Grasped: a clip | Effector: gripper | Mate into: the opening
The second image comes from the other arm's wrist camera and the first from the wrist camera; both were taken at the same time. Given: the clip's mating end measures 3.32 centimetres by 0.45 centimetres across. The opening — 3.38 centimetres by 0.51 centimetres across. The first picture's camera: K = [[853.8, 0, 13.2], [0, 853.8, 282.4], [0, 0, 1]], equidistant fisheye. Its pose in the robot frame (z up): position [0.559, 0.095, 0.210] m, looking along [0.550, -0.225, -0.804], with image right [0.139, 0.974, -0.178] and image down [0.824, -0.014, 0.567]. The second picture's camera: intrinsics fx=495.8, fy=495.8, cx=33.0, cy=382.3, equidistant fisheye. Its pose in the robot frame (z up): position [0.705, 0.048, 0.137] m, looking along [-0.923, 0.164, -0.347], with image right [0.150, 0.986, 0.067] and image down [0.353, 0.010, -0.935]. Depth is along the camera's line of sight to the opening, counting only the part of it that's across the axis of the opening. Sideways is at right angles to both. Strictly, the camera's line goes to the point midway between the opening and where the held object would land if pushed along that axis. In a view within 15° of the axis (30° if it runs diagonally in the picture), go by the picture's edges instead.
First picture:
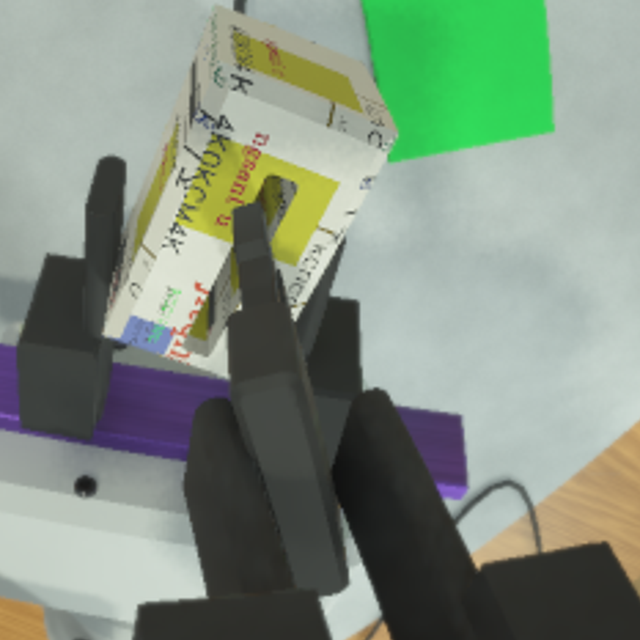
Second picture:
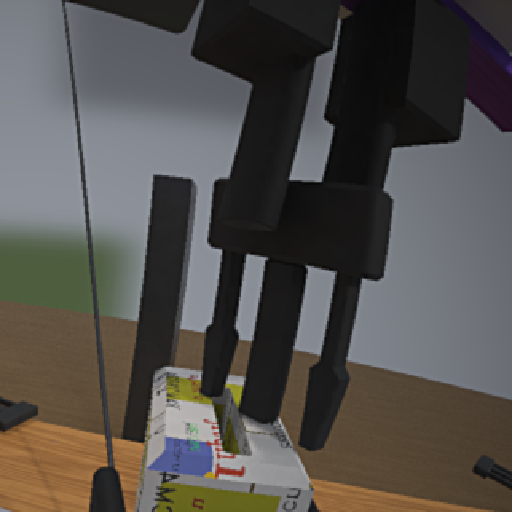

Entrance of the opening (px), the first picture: [237, 271]
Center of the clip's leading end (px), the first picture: [270, 289]
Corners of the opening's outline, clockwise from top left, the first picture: [267, 171], [300, 184], [208, 358], [179, 348]
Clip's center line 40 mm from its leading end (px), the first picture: [296, 482]
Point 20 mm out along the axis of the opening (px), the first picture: [240, 356]
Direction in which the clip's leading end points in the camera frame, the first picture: [0.17, -0.54, 0.82]
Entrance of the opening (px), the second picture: [227, 414]
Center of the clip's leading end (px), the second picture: [257, 418]
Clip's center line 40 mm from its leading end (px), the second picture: [294, 204]
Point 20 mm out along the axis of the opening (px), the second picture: [245, 311]
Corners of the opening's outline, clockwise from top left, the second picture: [207, 384], [229, 387], [253, 456], [223, 452]
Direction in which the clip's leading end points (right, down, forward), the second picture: [-0.08, 0.95, 0.32]
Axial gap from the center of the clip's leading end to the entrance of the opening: 0.4 mm
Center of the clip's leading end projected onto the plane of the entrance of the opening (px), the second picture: [256, 419]
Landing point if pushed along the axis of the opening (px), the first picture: [270, 287]

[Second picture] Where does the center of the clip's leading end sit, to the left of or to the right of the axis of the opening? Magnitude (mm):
Right, 5.9 mm

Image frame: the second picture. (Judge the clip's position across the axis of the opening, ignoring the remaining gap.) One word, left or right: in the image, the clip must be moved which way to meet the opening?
left

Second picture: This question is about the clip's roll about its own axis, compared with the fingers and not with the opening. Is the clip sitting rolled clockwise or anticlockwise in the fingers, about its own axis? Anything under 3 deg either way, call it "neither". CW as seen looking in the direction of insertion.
Anticlockwise

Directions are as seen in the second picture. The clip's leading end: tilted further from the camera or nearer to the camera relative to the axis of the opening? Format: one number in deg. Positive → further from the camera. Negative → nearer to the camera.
-2

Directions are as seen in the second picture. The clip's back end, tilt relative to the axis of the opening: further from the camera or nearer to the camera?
Further

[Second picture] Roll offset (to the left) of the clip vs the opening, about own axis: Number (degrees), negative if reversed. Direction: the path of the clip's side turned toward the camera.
-39

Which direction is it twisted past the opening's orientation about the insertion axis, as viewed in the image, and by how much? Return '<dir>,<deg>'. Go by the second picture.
counterclockwise,39

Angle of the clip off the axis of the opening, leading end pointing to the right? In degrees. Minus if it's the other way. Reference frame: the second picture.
-1

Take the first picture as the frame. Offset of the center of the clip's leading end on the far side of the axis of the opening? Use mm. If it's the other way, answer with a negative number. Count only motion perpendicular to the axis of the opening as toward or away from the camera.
3.3

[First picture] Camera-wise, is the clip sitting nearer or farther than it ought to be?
farther

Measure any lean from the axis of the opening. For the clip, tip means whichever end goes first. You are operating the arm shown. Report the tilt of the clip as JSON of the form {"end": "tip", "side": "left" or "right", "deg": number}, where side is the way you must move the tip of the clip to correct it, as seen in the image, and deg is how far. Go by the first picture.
{"end": "tip", "side": "right", "deg": 2}

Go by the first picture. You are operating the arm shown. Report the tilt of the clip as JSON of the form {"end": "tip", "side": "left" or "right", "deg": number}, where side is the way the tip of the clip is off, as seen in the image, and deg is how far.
{"end": "tip", "side": "left", "deg": 2}
